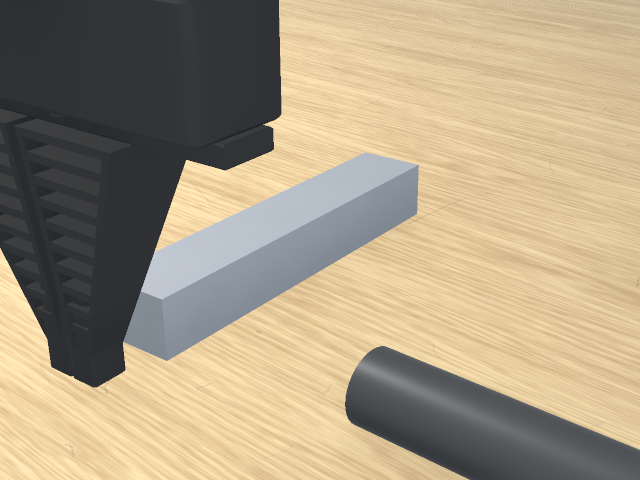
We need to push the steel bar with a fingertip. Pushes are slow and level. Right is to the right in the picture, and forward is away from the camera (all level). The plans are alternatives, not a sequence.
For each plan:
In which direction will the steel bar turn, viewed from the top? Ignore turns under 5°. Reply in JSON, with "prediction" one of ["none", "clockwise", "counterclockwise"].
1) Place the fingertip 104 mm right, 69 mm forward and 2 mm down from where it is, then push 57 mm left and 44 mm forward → {"prediction": "counterclockwise"}
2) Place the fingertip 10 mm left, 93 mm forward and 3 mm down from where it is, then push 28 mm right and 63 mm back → {"prediction": "counterclockwise"}
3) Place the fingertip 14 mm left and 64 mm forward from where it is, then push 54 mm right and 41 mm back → {"prediction": "counterclockwise"}
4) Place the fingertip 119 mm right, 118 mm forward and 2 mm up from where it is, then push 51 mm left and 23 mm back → {"prediction": "counterclockwise"}
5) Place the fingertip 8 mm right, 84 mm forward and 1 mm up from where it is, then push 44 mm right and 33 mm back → {"prediction": "counterclockwise"}
